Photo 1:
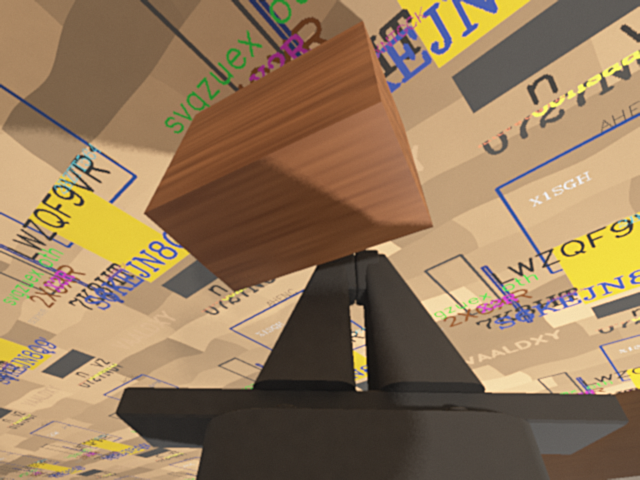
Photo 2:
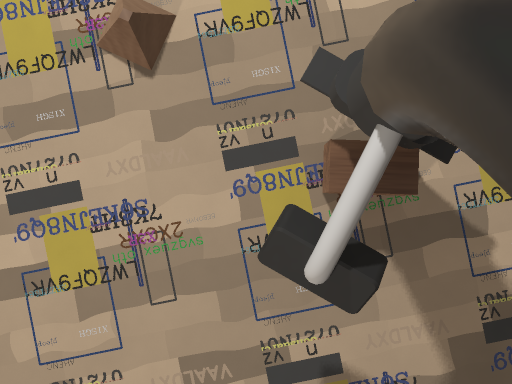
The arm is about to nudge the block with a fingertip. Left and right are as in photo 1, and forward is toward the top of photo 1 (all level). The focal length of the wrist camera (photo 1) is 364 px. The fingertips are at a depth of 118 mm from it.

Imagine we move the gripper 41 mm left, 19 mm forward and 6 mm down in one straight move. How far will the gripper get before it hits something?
About 7 mm

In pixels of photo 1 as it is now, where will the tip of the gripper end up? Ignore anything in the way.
(219, 199)

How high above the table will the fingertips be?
26 mm
